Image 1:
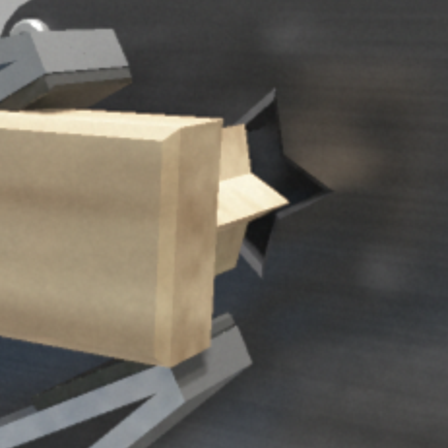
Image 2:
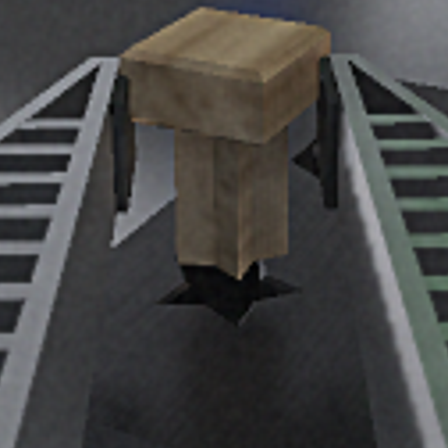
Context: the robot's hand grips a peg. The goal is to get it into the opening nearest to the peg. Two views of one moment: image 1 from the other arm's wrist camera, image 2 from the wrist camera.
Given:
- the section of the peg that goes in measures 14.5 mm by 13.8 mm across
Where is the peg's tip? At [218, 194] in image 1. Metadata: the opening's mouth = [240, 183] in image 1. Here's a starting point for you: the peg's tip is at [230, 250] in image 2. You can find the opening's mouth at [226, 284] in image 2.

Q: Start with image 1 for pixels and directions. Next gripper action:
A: It's lined up and straight, so guide it straight in.
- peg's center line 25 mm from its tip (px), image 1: [93, 231]
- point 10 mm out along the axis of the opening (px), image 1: [198, 195]
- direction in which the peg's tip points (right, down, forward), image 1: [0.56, -0.26, 0.79]
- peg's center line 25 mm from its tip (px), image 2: [228, 71]
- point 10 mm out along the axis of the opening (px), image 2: [226, 217]
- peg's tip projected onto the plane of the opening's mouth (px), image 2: [230, 285]
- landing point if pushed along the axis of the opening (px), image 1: [239, 188]
